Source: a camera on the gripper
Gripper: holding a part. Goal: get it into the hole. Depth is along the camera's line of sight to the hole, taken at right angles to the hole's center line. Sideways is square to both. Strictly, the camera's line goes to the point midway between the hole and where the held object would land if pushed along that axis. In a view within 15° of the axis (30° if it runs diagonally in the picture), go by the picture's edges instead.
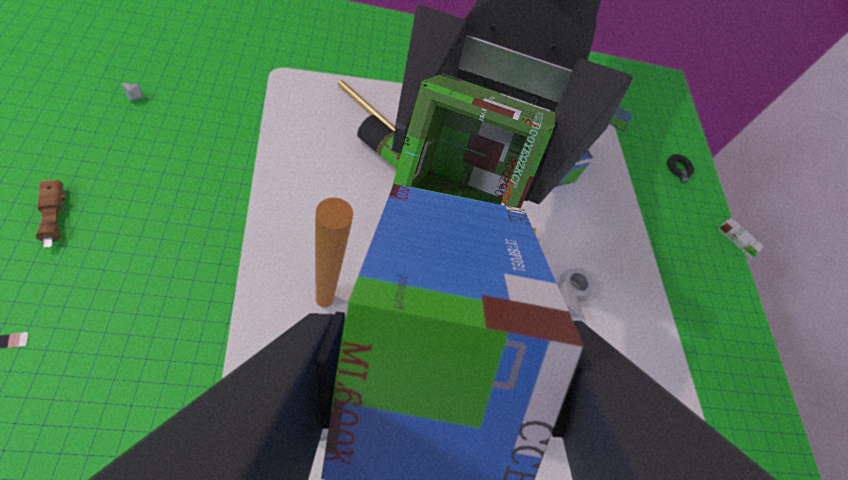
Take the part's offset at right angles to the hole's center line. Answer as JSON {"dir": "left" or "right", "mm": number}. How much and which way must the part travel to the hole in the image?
{"dir": "left", "mm": 10}

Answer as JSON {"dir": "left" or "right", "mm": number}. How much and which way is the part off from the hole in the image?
{"dir": "right", "mm": 10}

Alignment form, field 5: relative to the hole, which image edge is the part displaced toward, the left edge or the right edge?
Right edge

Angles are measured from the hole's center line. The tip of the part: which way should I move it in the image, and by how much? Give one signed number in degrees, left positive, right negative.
-10°

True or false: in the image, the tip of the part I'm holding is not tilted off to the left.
False

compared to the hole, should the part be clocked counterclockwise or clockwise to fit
clockwise

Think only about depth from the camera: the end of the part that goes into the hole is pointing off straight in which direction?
Away from the camera

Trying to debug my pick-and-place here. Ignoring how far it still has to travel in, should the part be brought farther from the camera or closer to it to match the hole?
Closer

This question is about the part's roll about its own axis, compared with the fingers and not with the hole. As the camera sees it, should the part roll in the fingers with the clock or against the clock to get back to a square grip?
against the clock

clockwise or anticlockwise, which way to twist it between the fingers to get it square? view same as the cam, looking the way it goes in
anticlockwise
